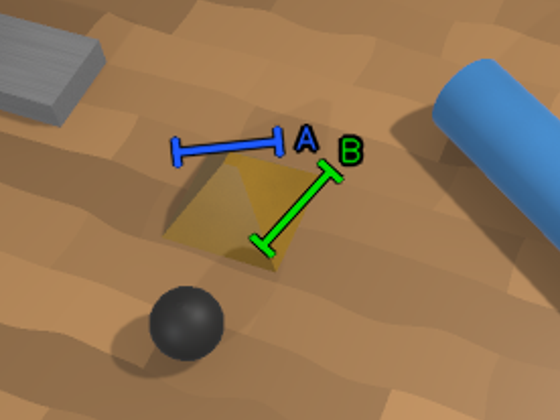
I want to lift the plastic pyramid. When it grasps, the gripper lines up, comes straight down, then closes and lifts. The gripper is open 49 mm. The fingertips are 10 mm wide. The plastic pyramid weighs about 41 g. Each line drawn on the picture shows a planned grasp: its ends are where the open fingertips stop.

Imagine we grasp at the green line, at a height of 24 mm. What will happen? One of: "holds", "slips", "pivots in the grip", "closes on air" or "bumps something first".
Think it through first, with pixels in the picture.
Open fingertips: [262, 245] and [330, 171]
Way in: clear.
Between the pads: nothing. They close 15 mm to the side of it.
Answer: closes on air
